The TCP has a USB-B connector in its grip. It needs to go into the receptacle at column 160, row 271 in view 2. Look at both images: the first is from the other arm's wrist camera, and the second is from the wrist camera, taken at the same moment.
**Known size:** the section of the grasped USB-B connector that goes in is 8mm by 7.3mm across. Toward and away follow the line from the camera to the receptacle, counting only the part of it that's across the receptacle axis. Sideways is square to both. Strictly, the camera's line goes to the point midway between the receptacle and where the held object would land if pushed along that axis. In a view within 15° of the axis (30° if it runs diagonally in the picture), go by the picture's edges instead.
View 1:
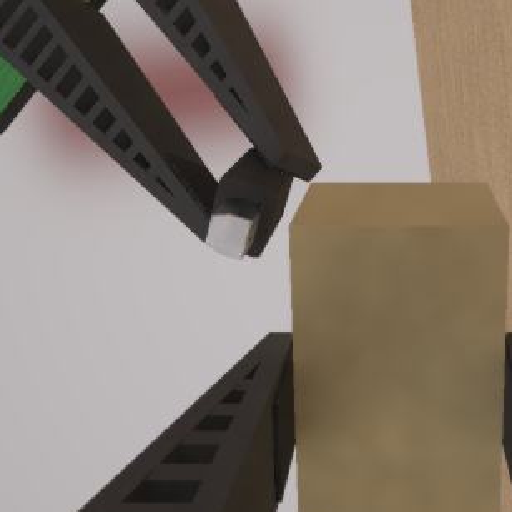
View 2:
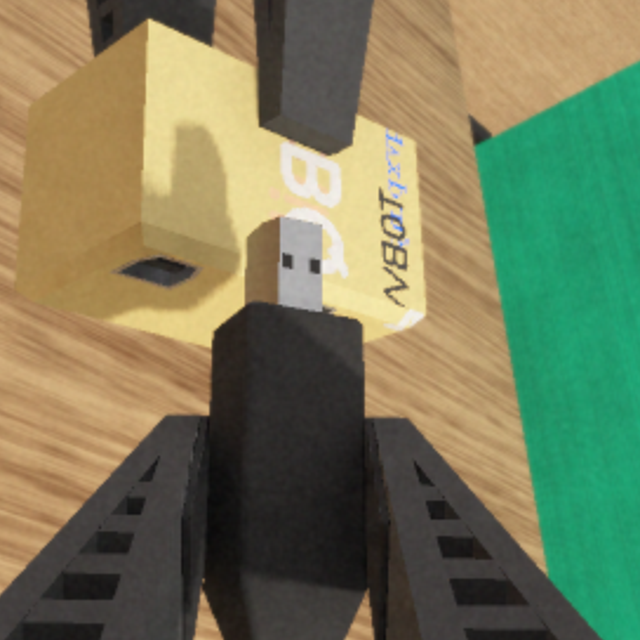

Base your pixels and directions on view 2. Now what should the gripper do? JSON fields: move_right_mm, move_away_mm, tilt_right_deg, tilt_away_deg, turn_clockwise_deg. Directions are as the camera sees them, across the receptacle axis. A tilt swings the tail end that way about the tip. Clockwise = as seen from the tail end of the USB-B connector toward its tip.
{"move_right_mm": -16.2, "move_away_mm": 17.3, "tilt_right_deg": 2, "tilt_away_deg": 0, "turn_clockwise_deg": 17}
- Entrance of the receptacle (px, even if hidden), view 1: (355, 229)
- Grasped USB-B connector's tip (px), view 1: (227, 235)
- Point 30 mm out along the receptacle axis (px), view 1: (362, 193)
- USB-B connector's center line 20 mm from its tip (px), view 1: (248, 207)
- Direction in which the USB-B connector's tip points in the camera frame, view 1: [-0.01, 0.26, -0.97]
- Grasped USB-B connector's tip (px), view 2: (288, 230)
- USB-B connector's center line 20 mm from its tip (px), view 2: (286, 390)
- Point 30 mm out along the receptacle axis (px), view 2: (154, 495)
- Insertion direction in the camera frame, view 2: [-0.01, -0.92, 0.39]
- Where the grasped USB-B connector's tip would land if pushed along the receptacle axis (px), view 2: (288, 218)
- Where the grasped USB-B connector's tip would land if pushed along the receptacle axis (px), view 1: (225, 237)

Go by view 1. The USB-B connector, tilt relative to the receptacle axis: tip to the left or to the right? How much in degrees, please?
0°
